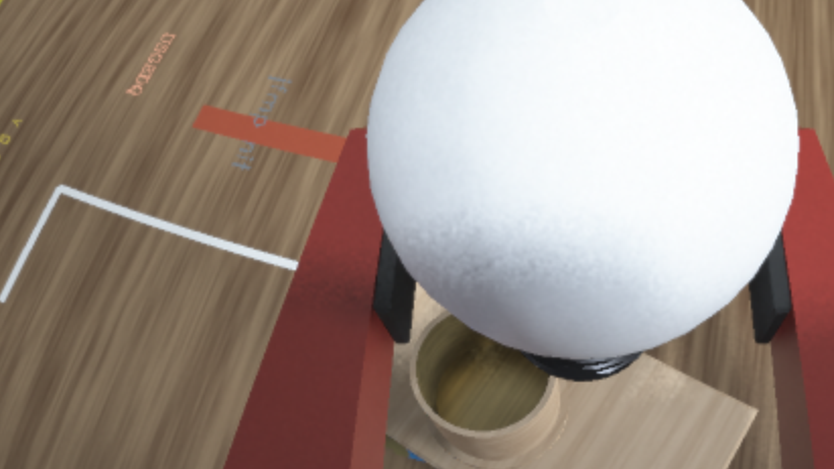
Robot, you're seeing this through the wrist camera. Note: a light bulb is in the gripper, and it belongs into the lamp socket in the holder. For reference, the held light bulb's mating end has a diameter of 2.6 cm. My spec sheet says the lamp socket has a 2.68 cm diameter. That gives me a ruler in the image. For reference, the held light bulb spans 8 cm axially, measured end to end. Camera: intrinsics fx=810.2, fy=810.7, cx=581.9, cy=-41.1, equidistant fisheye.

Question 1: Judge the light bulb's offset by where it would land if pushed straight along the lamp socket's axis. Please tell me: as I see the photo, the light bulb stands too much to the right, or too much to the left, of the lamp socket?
Too much to the right
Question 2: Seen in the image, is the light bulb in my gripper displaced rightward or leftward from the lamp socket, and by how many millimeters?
Rightward, 20 mm
